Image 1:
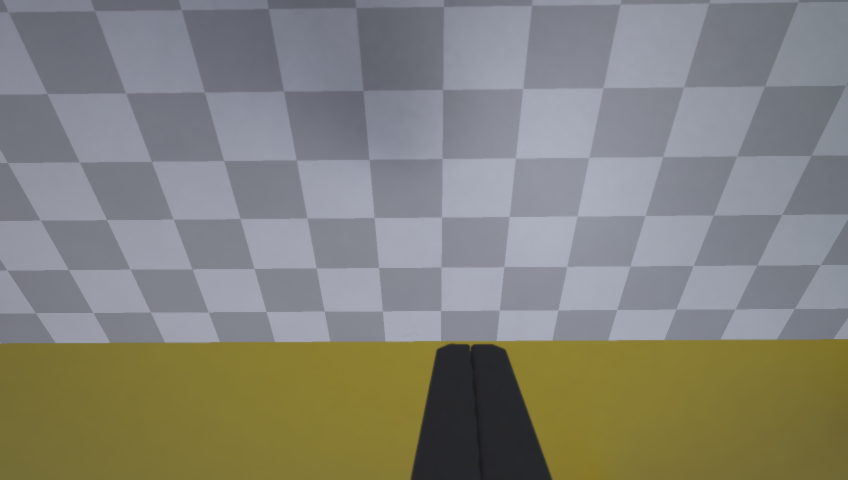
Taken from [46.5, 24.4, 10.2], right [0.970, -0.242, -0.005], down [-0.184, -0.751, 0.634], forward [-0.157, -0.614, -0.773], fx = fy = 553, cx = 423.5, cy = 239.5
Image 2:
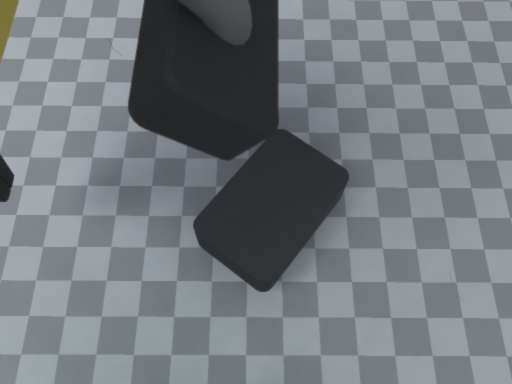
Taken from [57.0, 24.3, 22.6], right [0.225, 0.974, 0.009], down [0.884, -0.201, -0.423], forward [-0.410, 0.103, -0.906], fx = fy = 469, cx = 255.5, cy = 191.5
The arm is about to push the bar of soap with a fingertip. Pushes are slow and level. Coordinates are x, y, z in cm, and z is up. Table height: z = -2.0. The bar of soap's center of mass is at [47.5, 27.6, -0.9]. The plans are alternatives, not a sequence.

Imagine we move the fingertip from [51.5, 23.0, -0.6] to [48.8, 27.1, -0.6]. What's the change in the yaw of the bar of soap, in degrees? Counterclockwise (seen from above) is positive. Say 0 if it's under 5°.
6

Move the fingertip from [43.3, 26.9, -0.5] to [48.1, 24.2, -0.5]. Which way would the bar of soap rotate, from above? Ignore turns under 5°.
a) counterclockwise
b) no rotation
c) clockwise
a

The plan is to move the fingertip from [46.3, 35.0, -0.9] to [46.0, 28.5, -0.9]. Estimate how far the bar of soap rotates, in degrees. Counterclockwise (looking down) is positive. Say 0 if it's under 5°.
11

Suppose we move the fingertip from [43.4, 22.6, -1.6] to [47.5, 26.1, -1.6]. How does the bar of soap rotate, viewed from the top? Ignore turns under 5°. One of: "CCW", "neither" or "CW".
CCW

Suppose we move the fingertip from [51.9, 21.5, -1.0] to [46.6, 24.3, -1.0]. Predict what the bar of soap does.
It slides, and turns clockwise by about 25° (seen from above).

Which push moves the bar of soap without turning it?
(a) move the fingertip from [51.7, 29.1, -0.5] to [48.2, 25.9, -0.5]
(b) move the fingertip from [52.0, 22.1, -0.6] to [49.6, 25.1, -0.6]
(b)

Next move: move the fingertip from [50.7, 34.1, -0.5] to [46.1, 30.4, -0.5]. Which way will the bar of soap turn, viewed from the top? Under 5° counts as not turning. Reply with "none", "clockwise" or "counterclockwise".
counterclockwise

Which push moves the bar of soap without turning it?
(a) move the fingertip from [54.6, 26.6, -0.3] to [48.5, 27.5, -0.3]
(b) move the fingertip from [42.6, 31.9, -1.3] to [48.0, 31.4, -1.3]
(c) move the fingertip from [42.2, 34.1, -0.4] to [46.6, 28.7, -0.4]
(c)
